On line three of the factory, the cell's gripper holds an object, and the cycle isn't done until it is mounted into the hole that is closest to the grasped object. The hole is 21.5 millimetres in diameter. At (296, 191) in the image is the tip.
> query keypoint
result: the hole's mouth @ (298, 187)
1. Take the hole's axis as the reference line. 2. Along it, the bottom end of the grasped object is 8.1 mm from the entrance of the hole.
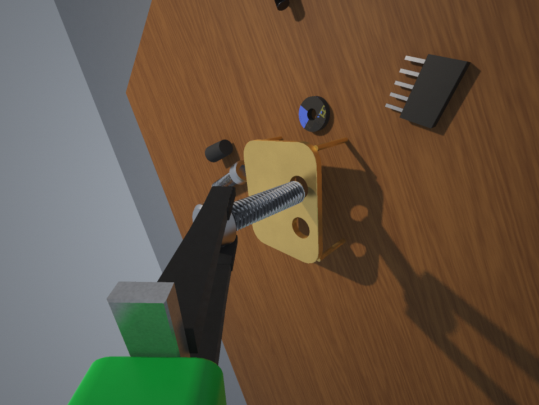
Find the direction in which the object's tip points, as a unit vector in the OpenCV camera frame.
[0.72, -0.29, 0.63]
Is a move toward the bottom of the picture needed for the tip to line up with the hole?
no
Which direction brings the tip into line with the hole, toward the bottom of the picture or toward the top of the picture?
up
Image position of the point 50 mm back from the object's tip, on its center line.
(251, 209)
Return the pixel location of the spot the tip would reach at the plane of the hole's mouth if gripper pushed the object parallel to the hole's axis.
(302, 189)
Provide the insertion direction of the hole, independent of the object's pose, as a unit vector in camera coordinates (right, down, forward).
[0.72, -0.30, 0.62]
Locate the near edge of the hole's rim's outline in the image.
(306, 183)
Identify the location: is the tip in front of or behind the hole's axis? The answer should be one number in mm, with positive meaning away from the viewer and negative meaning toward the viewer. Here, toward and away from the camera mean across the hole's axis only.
-3.9
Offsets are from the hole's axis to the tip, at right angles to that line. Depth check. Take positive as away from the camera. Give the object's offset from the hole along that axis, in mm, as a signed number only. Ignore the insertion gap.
-3.9
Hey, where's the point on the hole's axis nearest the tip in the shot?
(292, 190)
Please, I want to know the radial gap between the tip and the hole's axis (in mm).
4.9 mm
